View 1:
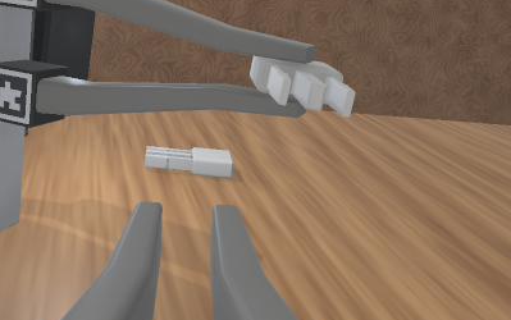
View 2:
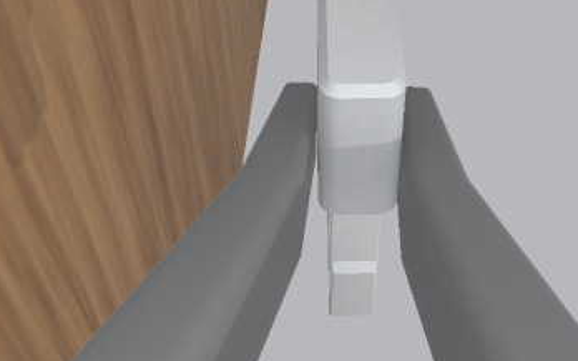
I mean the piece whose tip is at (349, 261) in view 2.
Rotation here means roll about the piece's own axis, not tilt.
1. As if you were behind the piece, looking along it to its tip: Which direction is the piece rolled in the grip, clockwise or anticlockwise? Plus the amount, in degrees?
anticlockwise, 4 deg
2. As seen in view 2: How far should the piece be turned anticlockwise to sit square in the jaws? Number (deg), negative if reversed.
-4
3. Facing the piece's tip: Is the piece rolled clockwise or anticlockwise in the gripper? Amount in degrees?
clockwise, 4 deg
